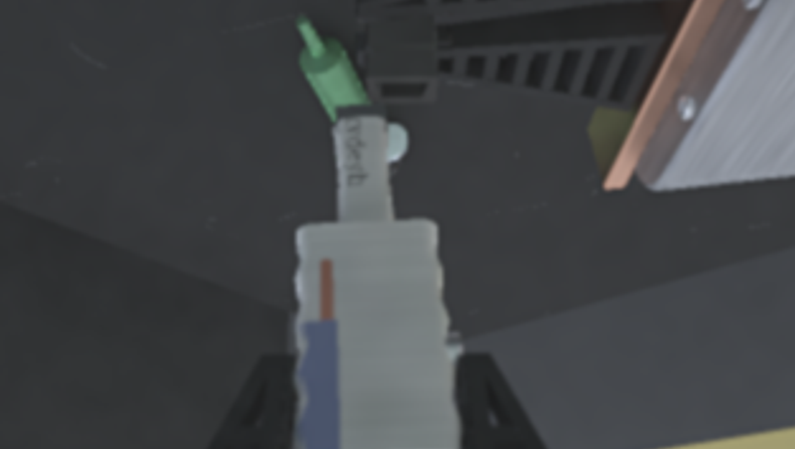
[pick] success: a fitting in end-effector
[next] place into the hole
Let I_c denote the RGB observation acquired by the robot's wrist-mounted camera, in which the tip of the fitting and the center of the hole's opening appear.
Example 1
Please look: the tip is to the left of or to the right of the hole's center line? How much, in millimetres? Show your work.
Tip at [360, 111], hole at [401, 90]
Gap along the axis ≈ 0.8 mm
Pushed straight in, it lands at [360, 108]
Its miss has a component of 41.7 px to the left
Scale that way ≈ 4.99 px/mm
Offset = 41.7 / 4.99 = 8.4 mm
Answer: 8.4 mm left

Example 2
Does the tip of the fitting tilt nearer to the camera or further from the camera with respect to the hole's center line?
Further

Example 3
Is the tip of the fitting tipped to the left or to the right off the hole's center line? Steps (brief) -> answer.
Tip at [360, 111]
50 mm back along its center line: [371, 316]
If it were straight, that would be at [359, 343]
The difference has a component of 13.2 px to the right
At about 5.81 px/mm, that's 13.2 / 5.81 = 2.3 mm
Its rear end leans asin(2.3 / 50) = 3° that way, so its tip points to the left
Answer: Left

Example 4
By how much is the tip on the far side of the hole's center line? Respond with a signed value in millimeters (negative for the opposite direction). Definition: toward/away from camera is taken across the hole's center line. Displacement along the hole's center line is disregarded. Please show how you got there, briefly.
Tip at [360, 111], hole at [401, 90]
Gap along the axis ≈ 0.8 mm
Pushed straight in, it lands at [360, 108]
Its miss has a component of 17.9 px further from the camera
Scale that way ≈ 3.05 px/mm
Offset = 17.9 / 3.05 = 5.9 mm
Answer: 5.9

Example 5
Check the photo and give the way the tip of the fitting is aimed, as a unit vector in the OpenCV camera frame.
[-0.04, -0.80, 0.59]

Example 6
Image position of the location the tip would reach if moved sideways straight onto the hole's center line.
[401, 93]
